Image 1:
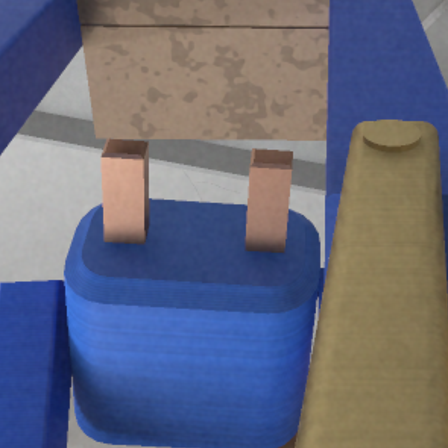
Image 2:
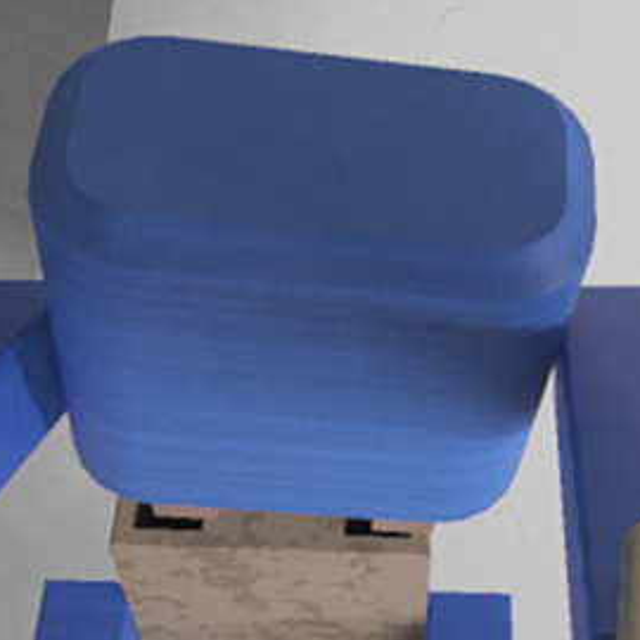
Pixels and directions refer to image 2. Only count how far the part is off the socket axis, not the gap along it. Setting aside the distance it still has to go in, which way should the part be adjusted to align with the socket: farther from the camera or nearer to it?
Farther
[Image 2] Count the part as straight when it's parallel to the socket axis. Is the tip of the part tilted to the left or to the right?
The tip is tilted to the left.
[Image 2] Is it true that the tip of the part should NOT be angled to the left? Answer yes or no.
yes
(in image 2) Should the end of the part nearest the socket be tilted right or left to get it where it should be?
right
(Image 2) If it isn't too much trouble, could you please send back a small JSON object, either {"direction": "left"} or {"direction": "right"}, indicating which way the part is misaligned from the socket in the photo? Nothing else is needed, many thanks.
{"direction": "right"}
